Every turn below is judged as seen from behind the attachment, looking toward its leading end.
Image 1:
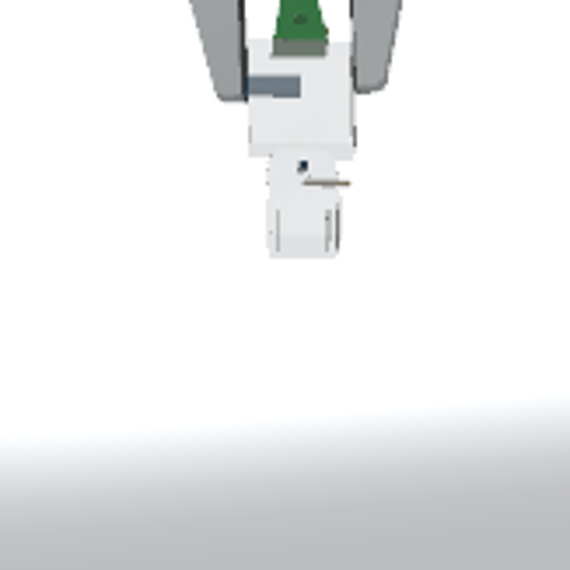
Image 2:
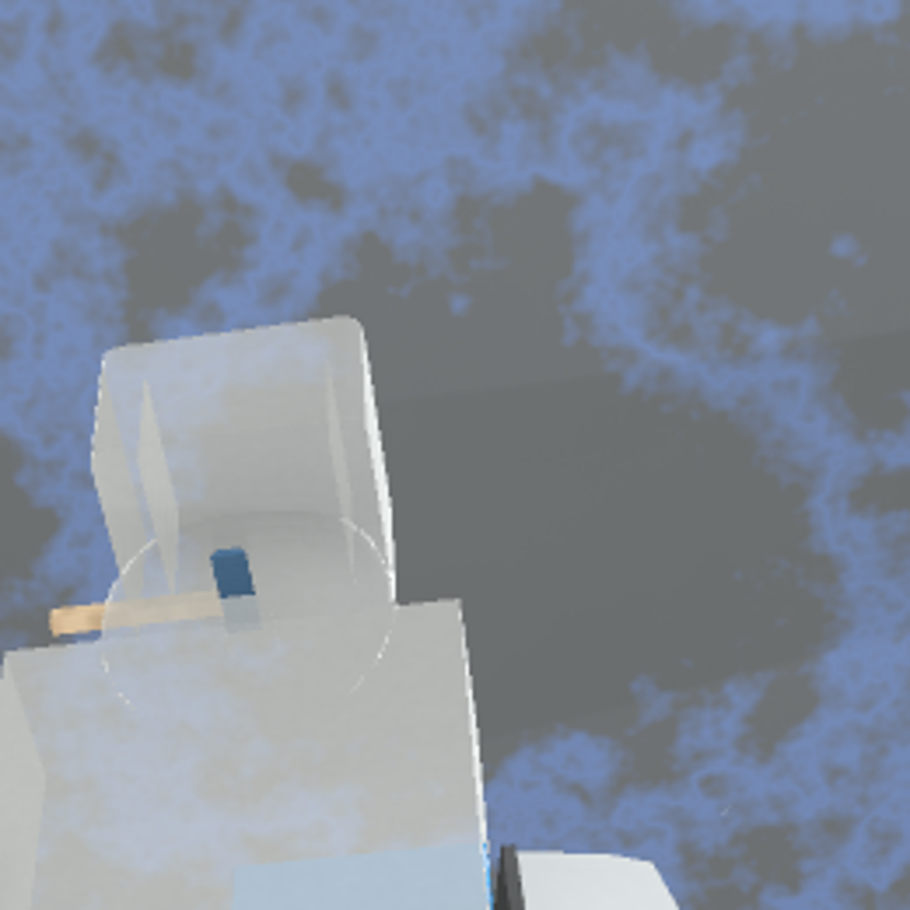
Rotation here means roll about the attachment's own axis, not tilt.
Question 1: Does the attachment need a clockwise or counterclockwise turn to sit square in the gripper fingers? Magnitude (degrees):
10° clockwise

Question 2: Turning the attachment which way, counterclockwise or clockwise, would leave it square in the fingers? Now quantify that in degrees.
10° clockwise
